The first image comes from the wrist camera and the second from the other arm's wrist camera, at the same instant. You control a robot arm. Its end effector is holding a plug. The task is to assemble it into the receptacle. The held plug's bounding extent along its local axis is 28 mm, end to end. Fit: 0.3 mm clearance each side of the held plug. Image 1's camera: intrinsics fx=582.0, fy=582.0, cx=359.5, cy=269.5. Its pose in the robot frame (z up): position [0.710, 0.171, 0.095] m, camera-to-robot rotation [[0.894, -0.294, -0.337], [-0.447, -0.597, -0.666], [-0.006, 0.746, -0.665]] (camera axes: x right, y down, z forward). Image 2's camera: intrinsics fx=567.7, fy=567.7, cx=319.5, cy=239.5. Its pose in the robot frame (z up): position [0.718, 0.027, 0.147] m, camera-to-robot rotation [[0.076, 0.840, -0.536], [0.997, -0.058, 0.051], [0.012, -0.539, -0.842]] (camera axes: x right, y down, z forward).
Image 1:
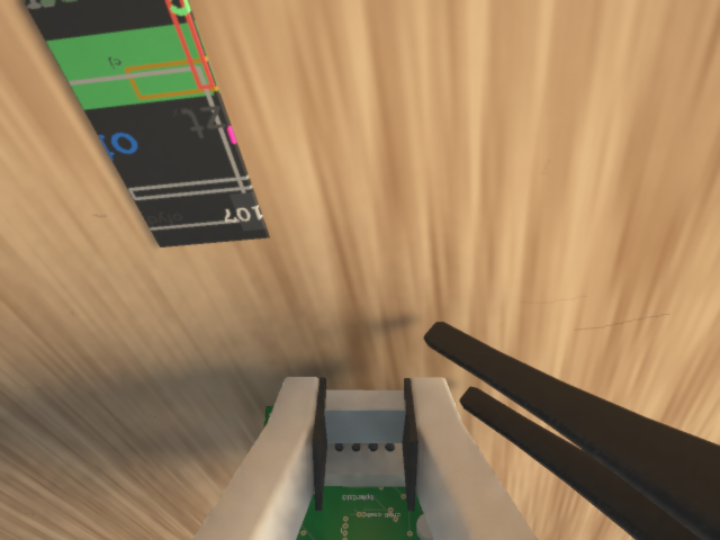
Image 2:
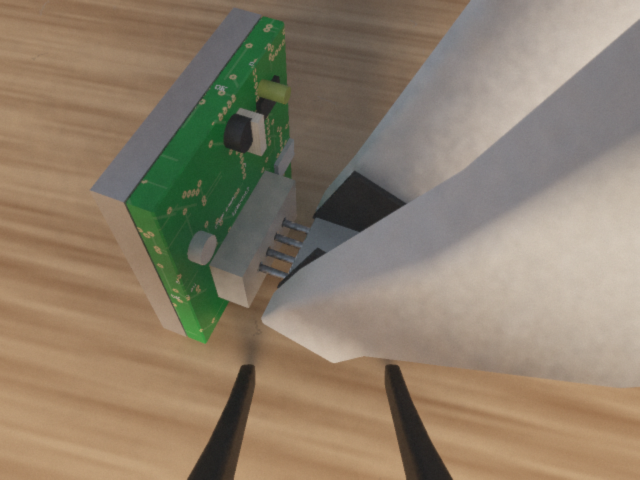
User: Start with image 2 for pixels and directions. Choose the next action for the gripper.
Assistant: It's lined up and straight, so slide it straight in.
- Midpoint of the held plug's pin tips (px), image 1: (364, 445)
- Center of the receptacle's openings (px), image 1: (364, 446)
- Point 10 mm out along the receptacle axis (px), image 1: (364, 431)
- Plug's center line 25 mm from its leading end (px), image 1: (364, 404)
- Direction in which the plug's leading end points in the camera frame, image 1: [0.00, 0.67, 0.74]
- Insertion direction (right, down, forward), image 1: [0.00, 0.67, 0.75]
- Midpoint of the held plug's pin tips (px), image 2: (272, 244)
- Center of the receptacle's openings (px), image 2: (272, 243)
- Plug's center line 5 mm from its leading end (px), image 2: (290, 250)
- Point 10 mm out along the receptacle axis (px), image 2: (306, 256)
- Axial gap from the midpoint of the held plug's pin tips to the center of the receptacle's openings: 0 mm
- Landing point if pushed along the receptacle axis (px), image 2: (272, 244)
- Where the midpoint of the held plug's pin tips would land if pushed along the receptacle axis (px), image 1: (364, 446)
